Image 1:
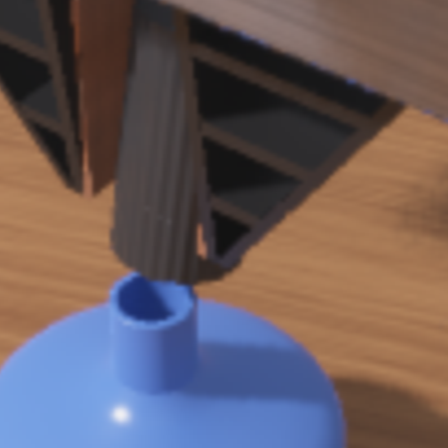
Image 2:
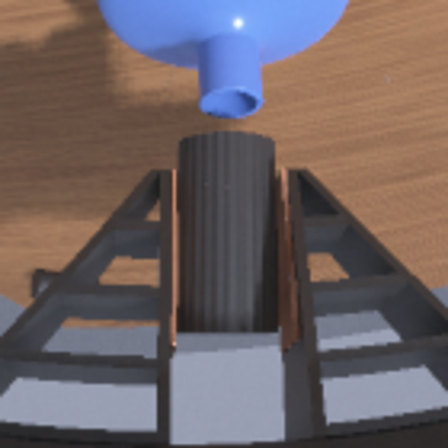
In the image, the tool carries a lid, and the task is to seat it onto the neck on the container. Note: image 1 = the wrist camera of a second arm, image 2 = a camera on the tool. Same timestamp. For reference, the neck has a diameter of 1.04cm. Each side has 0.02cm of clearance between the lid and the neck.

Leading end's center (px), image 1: (177, 246)
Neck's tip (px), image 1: (152, 297)
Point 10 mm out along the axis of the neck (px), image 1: (149, 232)
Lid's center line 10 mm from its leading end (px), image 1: (186, 173)
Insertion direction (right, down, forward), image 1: [-0.01, 0.78, 0.62]
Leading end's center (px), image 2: (226, 144)
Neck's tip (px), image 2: (231, 104)
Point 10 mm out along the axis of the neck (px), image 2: (234, 158)
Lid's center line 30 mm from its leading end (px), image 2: (225, 324)
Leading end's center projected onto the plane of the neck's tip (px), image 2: (225, 115)
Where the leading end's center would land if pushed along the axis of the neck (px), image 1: (178, 281)

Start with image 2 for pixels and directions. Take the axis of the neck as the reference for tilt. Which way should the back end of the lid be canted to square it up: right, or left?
It should be canted right.

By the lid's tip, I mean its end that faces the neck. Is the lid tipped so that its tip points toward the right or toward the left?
Its tip points toward the right.

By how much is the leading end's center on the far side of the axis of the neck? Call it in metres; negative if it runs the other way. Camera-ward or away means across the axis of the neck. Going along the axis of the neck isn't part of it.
0.0039

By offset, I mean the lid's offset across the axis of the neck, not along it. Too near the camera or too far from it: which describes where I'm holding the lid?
Too far from it.

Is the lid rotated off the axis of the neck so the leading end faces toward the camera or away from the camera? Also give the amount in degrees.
Toward, 10°
